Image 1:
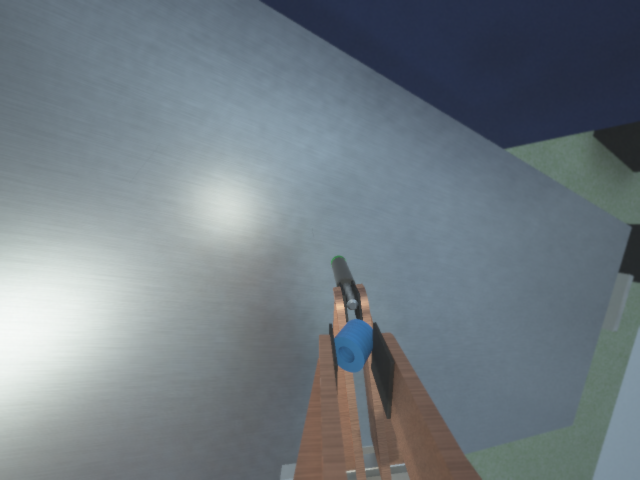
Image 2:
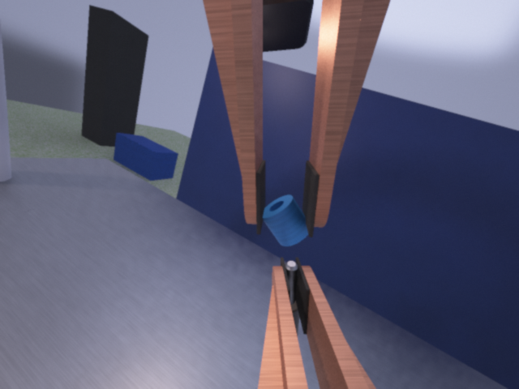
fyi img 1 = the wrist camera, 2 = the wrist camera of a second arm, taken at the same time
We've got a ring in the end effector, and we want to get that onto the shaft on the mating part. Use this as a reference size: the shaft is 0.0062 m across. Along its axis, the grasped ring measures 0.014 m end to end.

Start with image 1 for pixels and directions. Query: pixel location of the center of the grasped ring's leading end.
[360, 334]

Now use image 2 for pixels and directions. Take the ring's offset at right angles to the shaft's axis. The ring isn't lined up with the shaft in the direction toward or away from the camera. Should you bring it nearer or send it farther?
Farther

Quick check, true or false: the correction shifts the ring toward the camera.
False

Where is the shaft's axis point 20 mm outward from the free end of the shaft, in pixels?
[294, 226]

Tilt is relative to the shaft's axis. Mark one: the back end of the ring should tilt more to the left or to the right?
right

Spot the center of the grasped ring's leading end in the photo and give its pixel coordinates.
[294, 233]

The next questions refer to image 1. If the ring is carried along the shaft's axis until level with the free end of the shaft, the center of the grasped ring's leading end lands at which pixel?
[353, 312]

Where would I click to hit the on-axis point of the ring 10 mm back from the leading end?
[351, 347]

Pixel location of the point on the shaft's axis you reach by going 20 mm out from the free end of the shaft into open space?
[360, 329]

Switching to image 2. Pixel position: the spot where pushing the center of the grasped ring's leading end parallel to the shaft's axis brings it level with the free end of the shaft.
[292, 269]

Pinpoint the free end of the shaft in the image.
[291, 263]

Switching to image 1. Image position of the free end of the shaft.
[352, 305]

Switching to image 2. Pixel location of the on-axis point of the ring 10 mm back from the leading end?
[282, 214]

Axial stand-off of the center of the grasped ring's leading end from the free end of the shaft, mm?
18.6 mm
